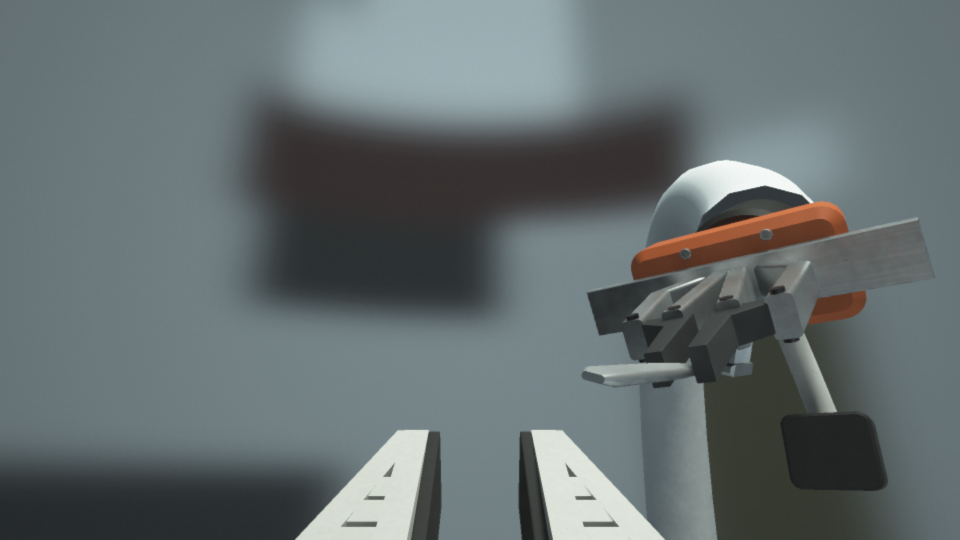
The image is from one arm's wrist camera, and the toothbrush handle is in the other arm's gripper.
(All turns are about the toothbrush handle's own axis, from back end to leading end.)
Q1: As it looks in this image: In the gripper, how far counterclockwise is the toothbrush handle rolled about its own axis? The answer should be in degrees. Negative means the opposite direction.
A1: -20
